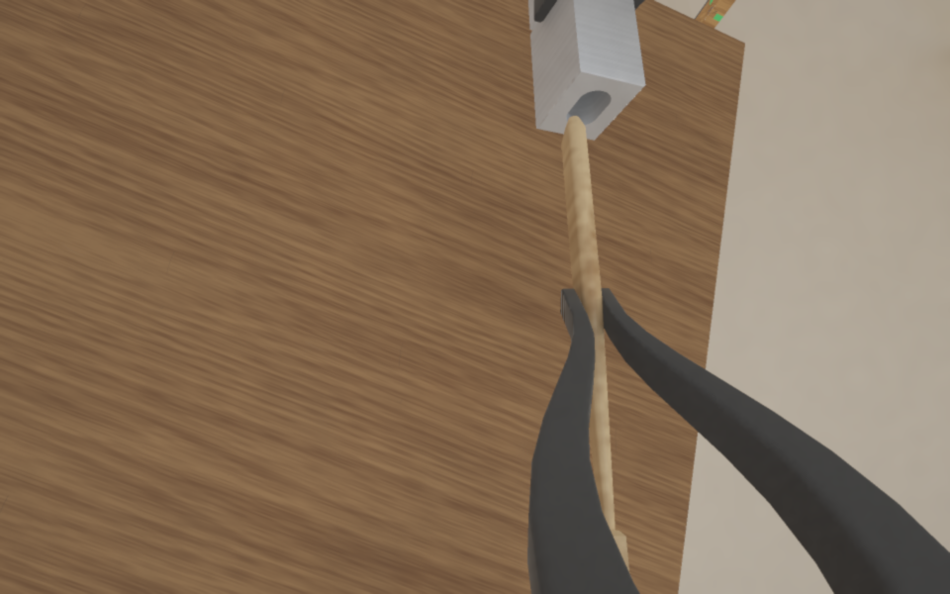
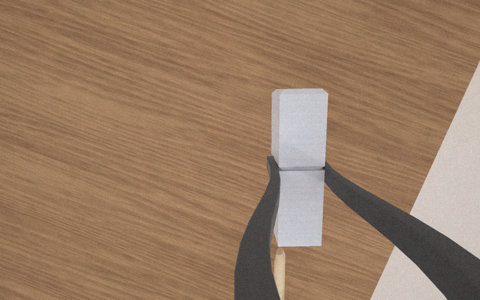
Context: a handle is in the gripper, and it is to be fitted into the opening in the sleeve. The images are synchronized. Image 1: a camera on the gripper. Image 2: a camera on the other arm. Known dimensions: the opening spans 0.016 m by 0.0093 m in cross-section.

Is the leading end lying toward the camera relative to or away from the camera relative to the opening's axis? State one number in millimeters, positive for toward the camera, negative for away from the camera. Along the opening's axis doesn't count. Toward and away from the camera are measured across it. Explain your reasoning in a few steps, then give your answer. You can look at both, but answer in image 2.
Image 2: leading end at [279, 251], opening at [293, 232]
Image 1: leading end at [572, 123], opening at [588, 108]
Let g be the gap along the axis, d the offset away from image 2's camera, and s the offset to the right in image 2
s ≈ -6.7 mm
In image 2 it looks 9.4 mm out along the axis: 0.89 g - 0.46 d - 0.01 s = 9.4
In image 1 it looks 3.1 mm out along the axis: 0.81 g + 0.55 d + 0.23 s = 3.1
Solving: g = 8.4 mm, d = -4.0 mm
So: +4.0

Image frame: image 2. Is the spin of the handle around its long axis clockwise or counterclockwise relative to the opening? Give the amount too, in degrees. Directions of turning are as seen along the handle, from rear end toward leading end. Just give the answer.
Counterclockwise, 15 degrees

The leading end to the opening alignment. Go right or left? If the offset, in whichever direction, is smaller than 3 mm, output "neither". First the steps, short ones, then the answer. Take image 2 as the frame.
Leading end at [279, 251], opening at [293, 232]
Gap along the axis ≈ 8.5 mm
Pushed straight in, it lands at [280, 235]
Its miss has a component of 13.7 px left
Scale that way ≈ 2.05 px/mm
Offset = 13.7 / 2.05 = 6.7 mm
So: Right

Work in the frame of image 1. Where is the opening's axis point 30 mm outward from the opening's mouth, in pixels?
[597, 202]

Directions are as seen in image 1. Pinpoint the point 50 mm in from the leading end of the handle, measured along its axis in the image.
[587, 297]

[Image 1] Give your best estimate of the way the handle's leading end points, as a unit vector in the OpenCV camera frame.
[-0.01, -0.94, 0.34]

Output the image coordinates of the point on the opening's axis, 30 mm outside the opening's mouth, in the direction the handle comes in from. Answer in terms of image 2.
[292, 285]

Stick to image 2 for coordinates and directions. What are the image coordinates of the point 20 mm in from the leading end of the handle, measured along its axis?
[279, 286]

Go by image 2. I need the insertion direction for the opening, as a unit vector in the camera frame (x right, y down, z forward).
[-0.02, -0.98, -0.20]

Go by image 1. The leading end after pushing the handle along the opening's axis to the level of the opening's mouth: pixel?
[569, 97]
